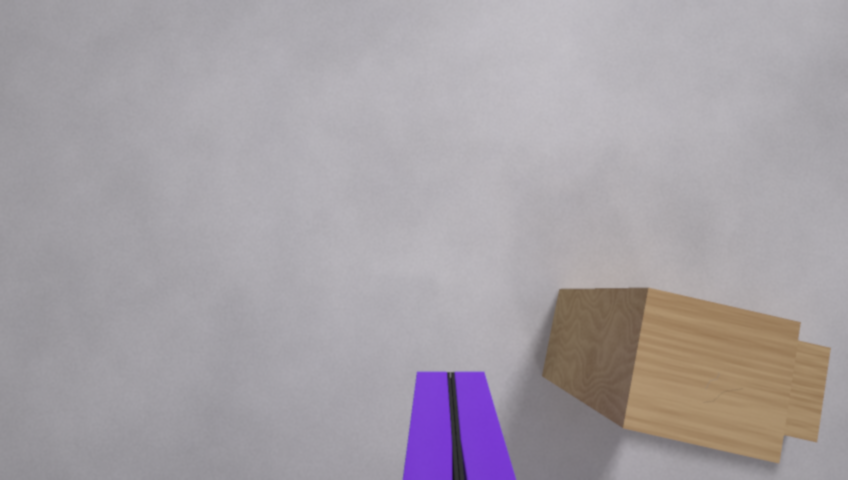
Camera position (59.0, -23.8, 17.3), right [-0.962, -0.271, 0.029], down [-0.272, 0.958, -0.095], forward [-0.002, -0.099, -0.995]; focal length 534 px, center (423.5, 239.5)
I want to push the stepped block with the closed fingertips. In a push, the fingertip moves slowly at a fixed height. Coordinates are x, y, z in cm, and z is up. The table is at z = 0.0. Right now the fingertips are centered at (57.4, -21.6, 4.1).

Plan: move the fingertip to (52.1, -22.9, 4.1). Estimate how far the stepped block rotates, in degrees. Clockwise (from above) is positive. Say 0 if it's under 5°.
-22

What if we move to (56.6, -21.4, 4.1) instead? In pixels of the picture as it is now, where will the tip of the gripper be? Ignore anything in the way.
(475, 412)

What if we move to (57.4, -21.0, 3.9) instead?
(441, 418)
